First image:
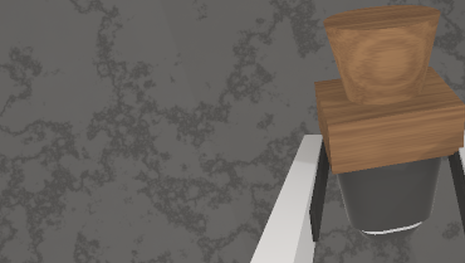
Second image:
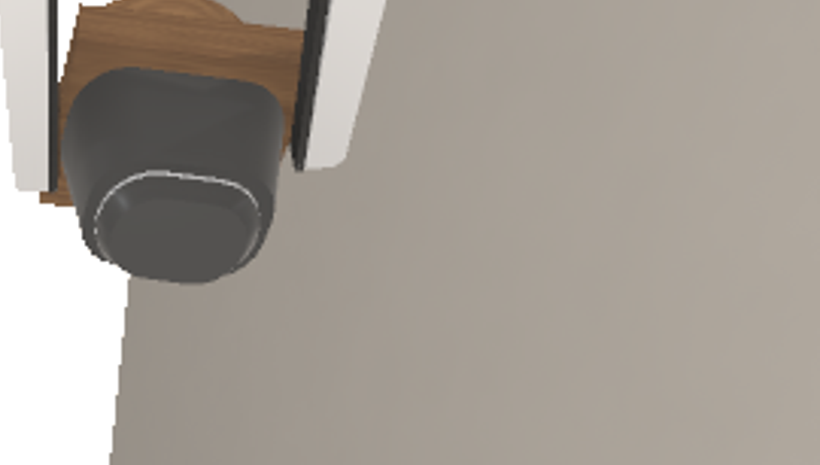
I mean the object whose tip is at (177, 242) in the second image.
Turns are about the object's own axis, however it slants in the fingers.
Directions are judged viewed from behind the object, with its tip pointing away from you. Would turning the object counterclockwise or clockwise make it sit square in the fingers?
Clockwise

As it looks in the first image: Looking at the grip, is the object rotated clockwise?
No

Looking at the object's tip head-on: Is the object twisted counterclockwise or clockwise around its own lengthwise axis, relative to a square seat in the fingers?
Clockwise

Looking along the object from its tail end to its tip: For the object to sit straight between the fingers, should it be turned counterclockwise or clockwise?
Clockwise
